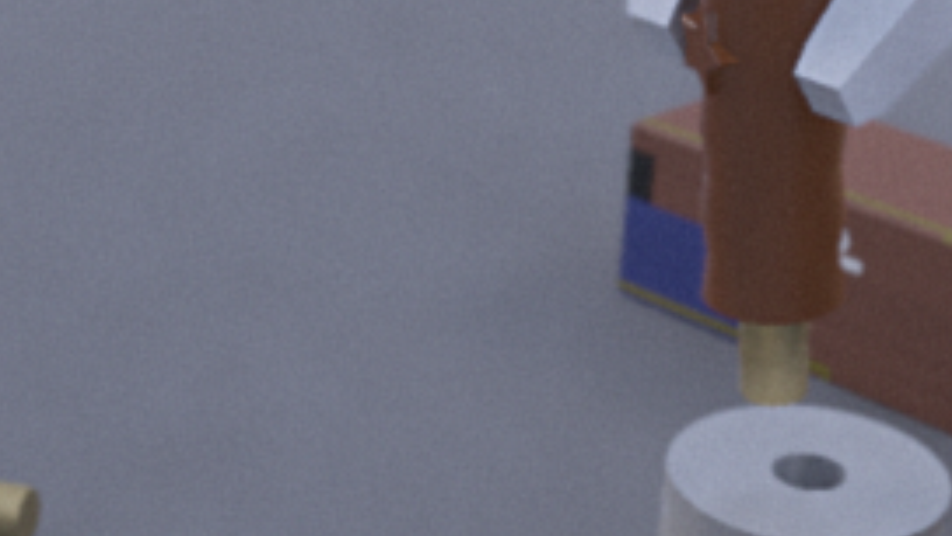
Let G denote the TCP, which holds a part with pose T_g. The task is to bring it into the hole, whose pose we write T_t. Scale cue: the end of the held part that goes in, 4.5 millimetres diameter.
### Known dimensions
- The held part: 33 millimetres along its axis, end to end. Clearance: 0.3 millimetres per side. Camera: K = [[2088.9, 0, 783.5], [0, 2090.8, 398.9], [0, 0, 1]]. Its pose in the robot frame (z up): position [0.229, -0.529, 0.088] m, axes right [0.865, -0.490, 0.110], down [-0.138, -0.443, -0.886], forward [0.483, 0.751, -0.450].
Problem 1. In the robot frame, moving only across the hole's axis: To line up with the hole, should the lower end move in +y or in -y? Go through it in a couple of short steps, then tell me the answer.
Move right ≈ 3.0 mm, along [0.84, -0.55, 0.00]
Move away from the camera ≈ 0.1 mm, along [0.55, 0.84, 0.00]
y: 3.0 × -0.55 + 0.1 × 0.84 = -1.6 mm
Answer: -y
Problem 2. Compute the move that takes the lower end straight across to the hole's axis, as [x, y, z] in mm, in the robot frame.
[2.5, -1.6, 0.0]
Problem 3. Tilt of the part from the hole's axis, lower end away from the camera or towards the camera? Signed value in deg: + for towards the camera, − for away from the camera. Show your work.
If it were straight, the part would be seen about 63° from end-on
It's seen about 60° from end-on
Its top leans 63 - 60 = 3° towards the camera, so its lower end points away from the camera
Answer: -3
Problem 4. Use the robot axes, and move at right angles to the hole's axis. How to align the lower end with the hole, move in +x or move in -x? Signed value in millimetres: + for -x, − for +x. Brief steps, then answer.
Move right ≈ 3.0 mm, along [0.84, -0.55, 0.00]
Move away from the camera ≈ 0.1 mm, along [0.55, 0.84, 0.00]
x: 3.0 × 0.84 + 0.1 × 0.55 = 2.6 mm
Answer: -2.6
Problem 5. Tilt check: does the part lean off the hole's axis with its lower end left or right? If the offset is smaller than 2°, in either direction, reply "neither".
Right
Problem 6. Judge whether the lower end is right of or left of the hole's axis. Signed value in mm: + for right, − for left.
-3.0
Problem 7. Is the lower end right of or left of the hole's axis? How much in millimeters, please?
3.0 mm left
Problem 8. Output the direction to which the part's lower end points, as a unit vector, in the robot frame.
[0.12, -0.01, -0.99]
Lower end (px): (774, 390)
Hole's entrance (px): (809, 471)
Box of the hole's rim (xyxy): [771, 453, 847, 491]
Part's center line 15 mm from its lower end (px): (773, 179)
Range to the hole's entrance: 13.9 cm
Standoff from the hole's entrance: 5.7 mm
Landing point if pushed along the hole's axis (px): (765, 466)
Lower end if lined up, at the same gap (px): (819, 396)
